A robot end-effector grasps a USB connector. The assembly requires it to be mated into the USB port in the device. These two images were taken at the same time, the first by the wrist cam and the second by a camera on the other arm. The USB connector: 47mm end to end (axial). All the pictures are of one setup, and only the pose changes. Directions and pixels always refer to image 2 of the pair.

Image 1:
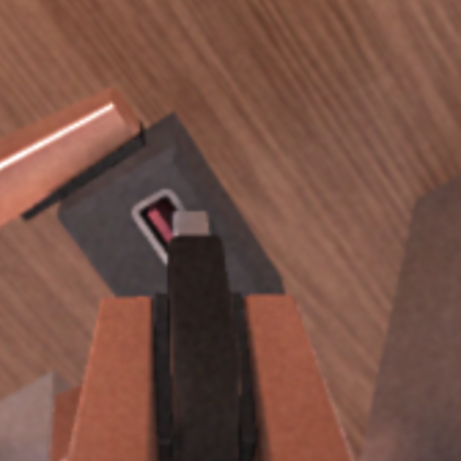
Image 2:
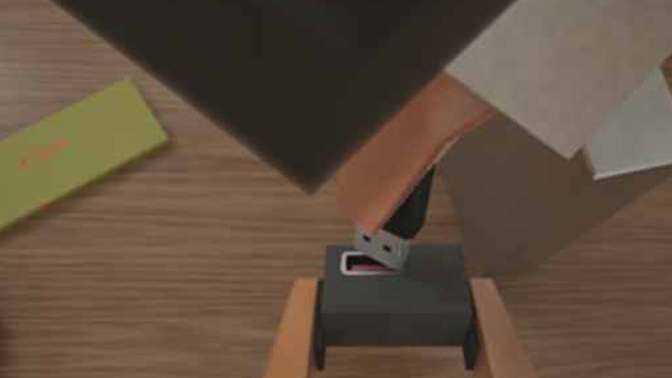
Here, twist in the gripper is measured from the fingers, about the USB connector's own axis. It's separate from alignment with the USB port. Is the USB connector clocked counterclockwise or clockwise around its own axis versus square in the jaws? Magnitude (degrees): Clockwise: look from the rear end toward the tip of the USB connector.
0.0°
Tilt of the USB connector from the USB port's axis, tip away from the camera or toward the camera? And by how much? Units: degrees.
away, 0.2°
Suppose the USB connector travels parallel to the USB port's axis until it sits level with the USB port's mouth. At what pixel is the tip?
(380, 258)

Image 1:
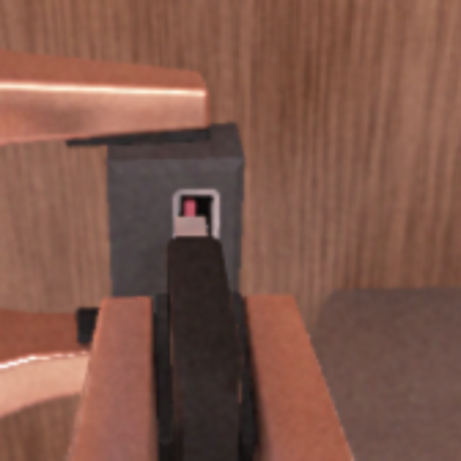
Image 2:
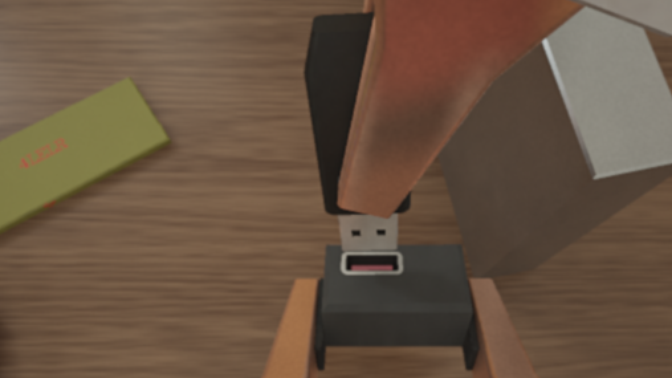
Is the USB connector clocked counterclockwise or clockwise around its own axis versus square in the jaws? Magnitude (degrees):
0.0°
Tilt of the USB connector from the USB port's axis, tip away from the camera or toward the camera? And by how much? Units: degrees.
0.0°
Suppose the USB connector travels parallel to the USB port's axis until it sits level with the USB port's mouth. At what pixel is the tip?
(369, 267)

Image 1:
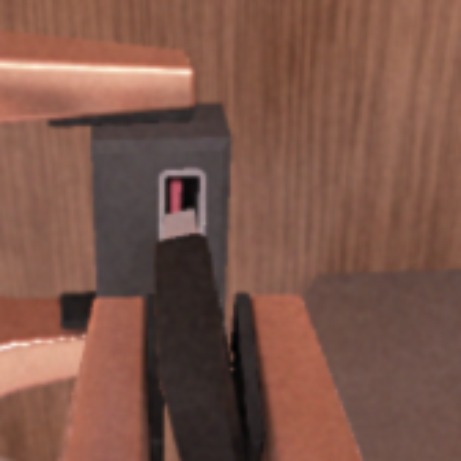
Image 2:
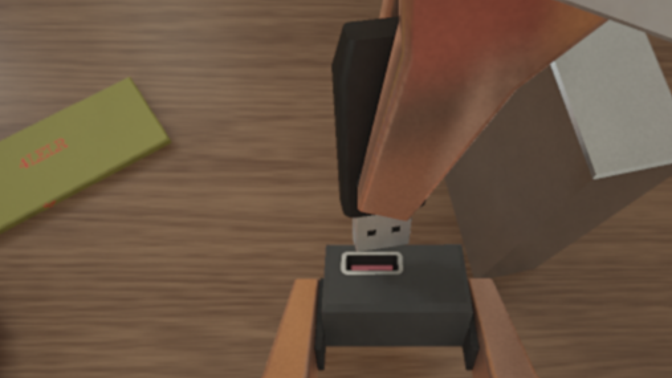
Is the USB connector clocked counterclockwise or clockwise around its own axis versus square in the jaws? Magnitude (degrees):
counterclockwise, 11.7°
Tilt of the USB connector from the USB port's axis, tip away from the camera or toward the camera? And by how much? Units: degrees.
away, 1.4°
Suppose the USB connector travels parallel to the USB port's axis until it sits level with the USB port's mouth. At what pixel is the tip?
(379, 262)
